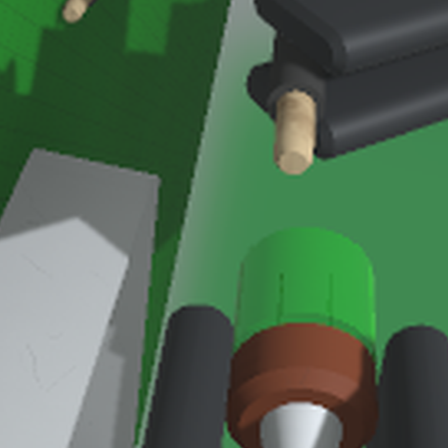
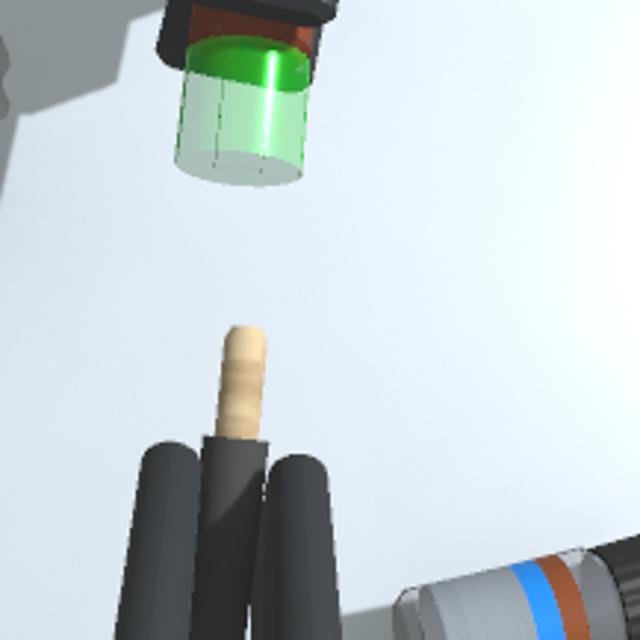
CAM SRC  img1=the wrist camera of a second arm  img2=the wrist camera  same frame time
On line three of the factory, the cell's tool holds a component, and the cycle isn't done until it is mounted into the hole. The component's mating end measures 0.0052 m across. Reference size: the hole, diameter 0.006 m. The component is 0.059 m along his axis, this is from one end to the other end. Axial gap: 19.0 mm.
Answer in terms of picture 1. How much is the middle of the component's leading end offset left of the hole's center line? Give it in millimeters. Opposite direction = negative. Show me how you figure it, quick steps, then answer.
Tip at (293, 163), hole at (305, 279)
Gap along the axis ≈ 19.0 mm
Pushed straight in, it lands at (288, 257)
Its miss has a component of 18.0 px left
Scale that way ≈ 8.62 px/mm
Offset = 18.0 / 8.62 = 2.1 mm
Answer: 2.1
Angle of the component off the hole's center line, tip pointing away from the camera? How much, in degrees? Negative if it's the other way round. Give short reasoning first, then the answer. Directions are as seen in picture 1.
Tip at (293, 163)
20 mm back along its center line: (296, 82)
If it were straight, that would be at (296, 82)
The difference has a component of 0.0 px away from the camera
At about 5.96 px/mm, that's 0.0 / 5.96 = 0.0 mm
Its tail end leans asin(0.0 / 20) = 0° that way
Answer: 0
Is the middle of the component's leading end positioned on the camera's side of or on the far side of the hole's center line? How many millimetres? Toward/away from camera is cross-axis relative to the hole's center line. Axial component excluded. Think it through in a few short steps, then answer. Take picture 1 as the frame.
Picture 1: tip at (293, 163), hole at (305, 279)
Picture 2: tip at (247, 328), hole at (238, 169)
Let g be the gap along the axis, d the offset away from picture 1's camera, and s the offset to the right in picture 1
s ≈ -2.1 mm
In picture 1 it looks 14.9 mm out along the axis: 0.65 g - 0.76 d - 0.01 s = 14.9
In picture 2 it looks 18.9 mm out along the axis: 0.96 g - 0.03 d - 0.27 s = 18.9
Solving: g = 19.0 mm, d = -3.3 mm
Answer: 3.3 mm to the camera's side
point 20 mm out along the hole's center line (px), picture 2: (221, 331)
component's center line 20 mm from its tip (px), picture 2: (230, 493)
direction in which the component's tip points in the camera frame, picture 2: [0.11, -0.95, 0.30]
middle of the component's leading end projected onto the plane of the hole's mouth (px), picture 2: (261, 176)
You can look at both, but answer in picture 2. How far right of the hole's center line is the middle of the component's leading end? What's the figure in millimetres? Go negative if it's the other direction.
2.9
